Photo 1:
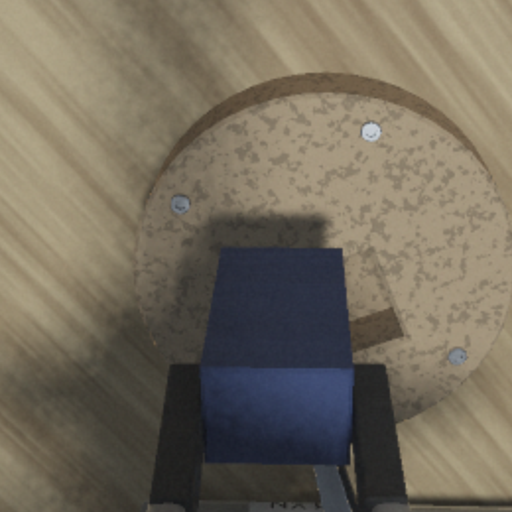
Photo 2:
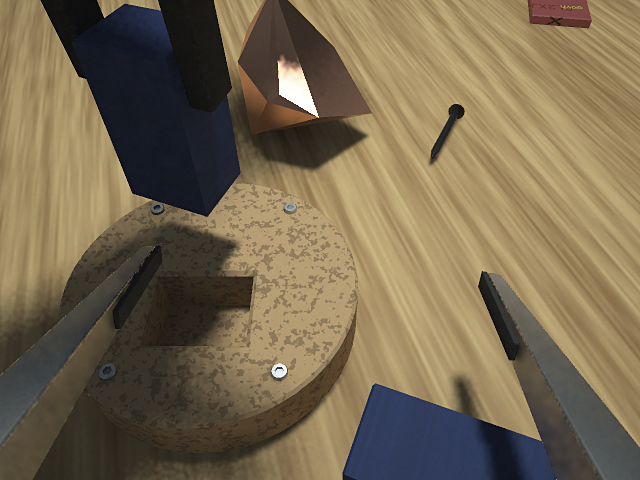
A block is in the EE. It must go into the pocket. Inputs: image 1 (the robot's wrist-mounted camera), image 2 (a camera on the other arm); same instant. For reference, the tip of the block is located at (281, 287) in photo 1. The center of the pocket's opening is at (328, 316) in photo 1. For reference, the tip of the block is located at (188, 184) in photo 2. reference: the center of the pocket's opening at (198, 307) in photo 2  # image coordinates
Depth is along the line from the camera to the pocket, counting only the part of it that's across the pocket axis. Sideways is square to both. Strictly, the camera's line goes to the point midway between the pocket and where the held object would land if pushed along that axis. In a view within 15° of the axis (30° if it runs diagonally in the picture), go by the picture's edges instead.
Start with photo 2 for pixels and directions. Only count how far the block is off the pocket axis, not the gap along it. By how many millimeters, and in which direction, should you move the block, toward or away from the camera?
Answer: 25 mm toward the camera

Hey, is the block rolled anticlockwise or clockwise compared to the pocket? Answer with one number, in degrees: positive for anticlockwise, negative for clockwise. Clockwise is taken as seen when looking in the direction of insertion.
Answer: -22

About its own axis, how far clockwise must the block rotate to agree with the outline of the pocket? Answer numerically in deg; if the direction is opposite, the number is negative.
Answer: -22

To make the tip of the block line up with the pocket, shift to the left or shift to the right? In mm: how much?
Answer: left, 8 mm

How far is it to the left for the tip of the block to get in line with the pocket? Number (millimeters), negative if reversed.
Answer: 8
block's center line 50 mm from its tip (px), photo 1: (276, 414)
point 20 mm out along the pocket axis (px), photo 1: (330, 355)
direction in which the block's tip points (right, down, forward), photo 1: [0.04, -0.43, 0.90]
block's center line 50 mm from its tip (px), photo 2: (145, 35)
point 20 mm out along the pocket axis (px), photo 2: (185, 269)
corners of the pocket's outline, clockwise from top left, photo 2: (157, 274), (253, 273), (245, 343), (138, 343)
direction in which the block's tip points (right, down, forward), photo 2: [0.02, 0.66, 0.75]
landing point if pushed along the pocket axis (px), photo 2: (205, 245)
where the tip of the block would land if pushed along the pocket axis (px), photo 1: (284, 235)

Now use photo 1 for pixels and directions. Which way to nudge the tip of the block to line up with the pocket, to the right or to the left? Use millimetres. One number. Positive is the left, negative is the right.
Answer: -11

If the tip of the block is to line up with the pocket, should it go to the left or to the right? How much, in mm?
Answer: right, 11 mm
